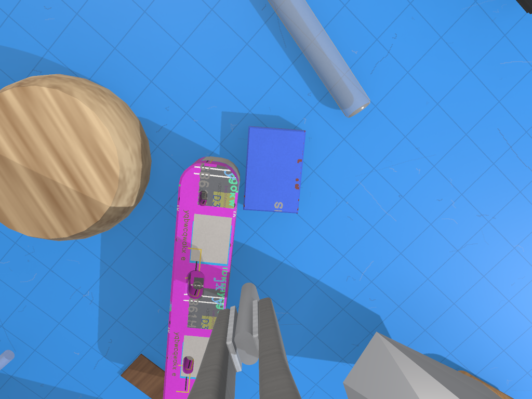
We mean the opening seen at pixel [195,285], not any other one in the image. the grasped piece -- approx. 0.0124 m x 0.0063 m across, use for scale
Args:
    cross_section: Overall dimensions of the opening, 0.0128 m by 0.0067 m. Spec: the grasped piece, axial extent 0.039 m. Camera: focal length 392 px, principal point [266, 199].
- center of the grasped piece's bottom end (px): [250, 296]
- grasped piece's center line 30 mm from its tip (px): [247, 333]
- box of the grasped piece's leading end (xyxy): [241, 282, 260, 309]
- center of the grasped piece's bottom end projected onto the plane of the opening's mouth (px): [250, 294]
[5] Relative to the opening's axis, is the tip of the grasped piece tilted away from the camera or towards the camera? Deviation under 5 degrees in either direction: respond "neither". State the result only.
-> neither
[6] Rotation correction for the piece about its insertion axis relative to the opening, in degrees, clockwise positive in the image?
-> +22
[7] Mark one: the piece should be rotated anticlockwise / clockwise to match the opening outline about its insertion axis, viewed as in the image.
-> clockwise
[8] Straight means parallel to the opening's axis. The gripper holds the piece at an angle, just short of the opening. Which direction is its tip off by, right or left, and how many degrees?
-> Right, 2 degrees
